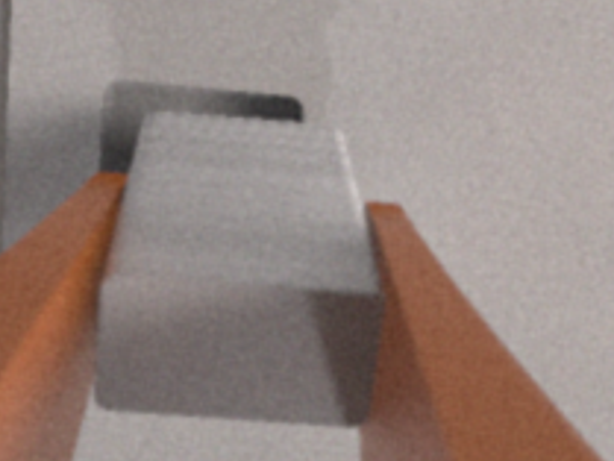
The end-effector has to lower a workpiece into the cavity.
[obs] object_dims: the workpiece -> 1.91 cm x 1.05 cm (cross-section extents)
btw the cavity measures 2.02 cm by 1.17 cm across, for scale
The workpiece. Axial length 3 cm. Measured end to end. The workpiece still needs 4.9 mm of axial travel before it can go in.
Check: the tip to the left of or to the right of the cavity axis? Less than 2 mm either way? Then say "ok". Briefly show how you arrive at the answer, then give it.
Tip at [239, 169], cavity at [200, 142]
Gap along the axis ≈ 4.9 mm
Pushed straight in, it lands at [241, 150]
Its miss has a component of 41.6 px to the right
Scale that way ≈ 9.93 px/mm
Offset = 41.6 / 9.93 = 4.2 mm
So: Right
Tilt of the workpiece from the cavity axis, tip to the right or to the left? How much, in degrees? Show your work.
Tip at [239, 169]
20 mm back along its center line: [239, 276]
If it were straight, that would be at [228, 271]
The difference has a component of 11.0 px to the right
At about 12.99 px/mm, that's 11.0 / 12.99 = 0.8 mm
Its back end leans asin(0.8 / 20) = 2° that way, so its tip points to the left
So: Left, 2°
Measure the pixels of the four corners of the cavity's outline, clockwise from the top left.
[103, 78], [306, 97], [294, 205], [97, 187]
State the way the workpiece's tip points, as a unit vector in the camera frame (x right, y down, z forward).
[-0.03, -0.25, 0.97]
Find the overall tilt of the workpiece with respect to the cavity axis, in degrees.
3°
